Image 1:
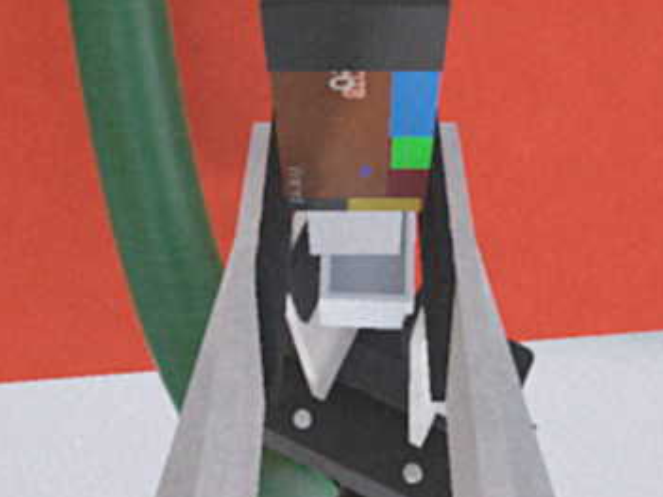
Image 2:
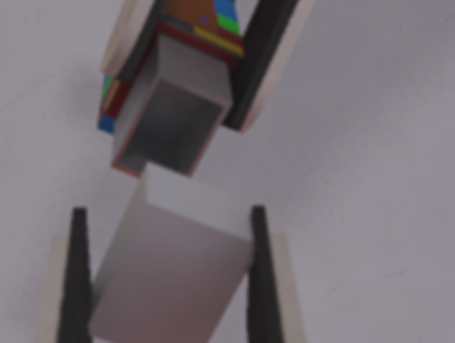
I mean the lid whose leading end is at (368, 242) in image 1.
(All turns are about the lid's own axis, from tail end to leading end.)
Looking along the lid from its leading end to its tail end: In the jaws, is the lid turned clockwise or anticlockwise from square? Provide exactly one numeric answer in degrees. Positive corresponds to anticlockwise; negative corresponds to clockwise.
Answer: 24
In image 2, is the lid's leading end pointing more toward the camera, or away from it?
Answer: Away
